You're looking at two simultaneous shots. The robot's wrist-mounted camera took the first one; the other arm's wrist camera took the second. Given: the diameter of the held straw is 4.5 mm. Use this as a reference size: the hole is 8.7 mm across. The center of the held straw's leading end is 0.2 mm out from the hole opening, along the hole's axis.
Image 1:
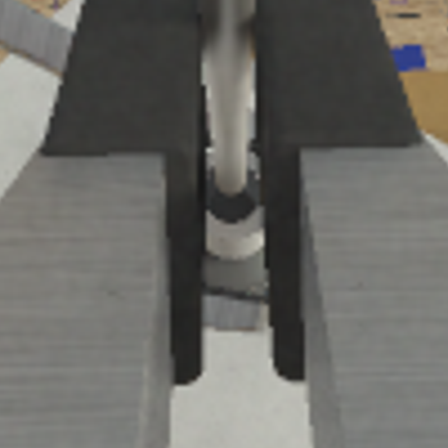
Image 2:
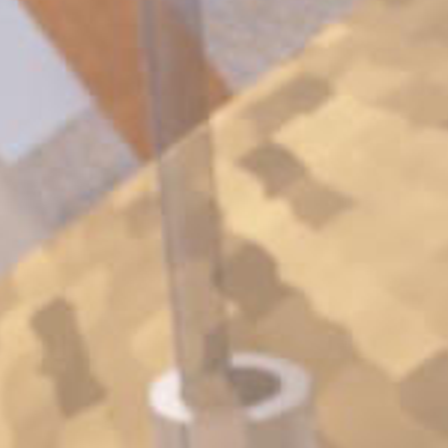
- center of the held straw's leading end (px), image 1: (230, 178)
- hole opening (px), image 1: (231, 192)
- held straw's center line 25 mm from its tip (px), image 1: (230, 154)
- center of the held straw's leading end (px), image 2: (207, 390)
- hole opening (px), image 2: (230, 387)
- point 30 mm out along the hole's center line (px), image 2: (195, 15)
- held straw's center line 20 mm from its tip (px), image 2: (184, 151)
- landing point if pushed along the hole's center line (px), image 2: (207, 391)
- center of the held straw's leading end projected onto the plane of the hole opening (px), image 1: (230, 178)
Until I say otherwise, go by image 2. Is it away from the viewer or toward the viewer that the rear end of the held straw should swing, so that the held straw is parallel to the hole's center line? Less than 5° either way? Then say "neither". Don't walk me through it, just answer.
neither
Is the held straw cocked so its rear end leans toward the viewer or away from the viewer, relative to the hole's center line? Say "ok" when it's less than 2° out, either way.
ok
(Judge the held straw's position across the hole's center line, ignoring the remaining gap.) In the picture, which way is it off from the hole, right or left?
left
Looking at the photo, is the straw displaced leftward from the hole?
Yes
